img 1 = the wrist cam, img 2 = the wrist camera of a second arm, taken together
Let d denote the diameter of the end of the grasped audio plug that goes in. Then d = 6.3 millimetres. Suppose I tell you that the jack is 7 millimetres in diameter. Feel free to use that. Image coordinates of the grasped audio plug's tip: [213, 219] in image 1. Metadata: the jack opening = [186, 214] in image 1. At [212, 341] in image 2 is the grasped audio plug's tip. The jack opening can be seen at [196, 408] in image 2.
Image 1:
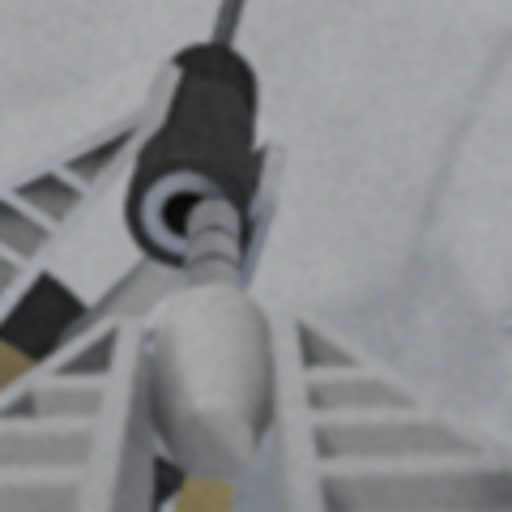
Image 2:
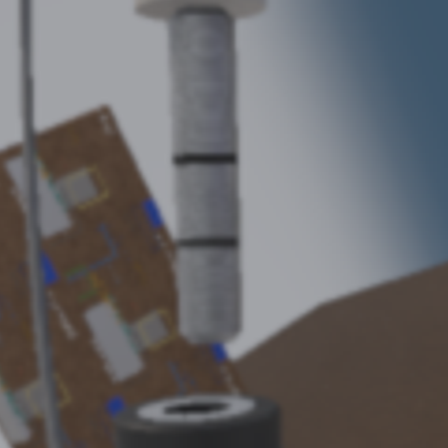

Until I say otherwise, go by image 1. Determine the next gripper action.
Swing the grasped audio plug's back end 3° left, pivoting on its tip. Shift the grasped audio plug 0.0036 m left and 0.0025 m to the far side. Then guide it straight in.
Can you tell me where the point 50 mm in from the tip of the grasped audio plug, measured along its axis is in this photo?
[211, 443]
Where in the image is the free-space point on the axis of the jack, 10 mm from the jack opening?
[180, 247]
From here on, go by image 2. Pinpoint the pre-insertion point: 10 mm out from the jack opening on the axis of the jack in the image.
[188, 305]
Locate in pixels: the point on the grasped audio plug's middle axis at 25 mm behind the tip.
[202, 69]
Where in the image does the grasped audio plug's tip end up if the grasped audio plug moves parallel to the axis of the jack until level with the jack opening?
[216, 400]
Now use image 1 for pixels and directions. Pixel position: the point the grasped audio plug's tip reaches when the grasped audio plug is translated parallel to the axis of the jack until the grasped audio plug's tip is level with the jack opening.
[216, 201]
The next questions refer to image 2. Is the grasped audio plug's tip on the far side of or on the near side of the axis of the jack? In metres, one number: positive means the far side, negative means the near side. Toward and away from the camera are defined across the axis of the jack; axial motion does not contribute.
+0.0039
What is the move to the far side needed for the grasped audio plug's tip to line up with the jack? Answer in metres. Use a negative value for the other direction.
-0.0039
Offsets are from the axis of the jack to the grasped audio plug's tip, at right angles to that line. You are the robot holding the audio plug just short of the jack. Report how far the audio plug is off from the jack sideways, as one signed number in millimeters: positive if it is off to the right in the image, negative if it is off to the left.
+2.0 mm
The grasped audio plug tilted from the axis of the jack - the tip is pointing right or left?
left
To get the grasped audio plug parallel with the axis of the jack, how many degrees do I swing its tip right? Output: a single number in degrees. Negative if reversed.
+2
